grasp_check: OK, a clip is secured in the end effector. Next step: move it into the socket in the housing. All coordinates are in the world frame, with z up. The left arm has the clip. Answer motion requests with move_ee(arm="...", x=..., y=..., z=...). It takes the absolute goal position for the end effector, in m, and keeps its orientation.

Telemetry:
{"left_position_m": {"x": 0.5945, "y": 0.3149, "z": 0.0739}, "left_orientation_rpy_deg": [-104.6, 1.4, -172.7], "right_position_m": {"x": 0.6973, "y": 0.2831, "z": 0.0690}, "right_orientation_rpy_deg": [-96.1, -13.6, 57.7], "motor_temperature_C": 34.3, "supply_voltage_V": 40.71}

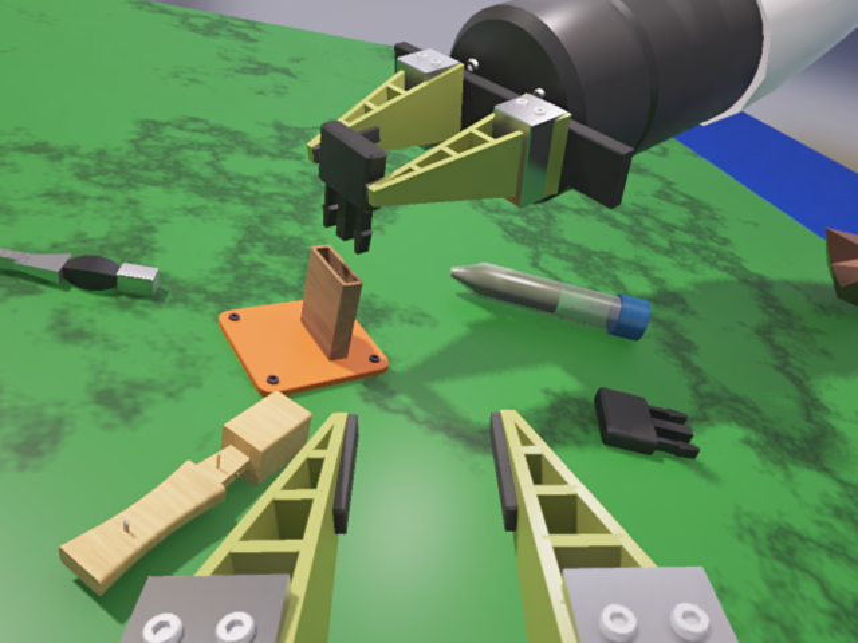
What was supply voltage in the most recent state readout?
40.71 V
